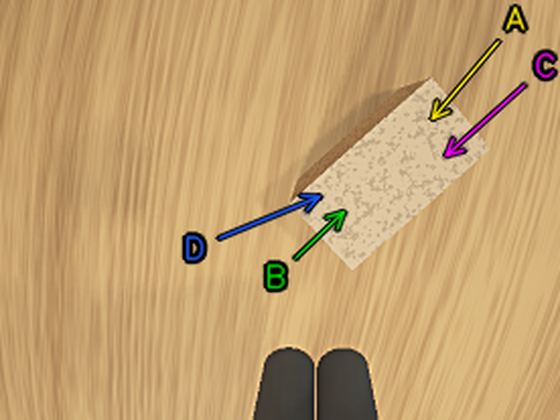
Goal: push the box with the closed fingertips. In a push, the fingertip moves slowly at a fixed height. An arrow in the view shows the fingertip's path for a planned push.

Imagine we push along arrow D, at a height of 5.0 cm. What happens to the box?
It slides along with almost no turn.
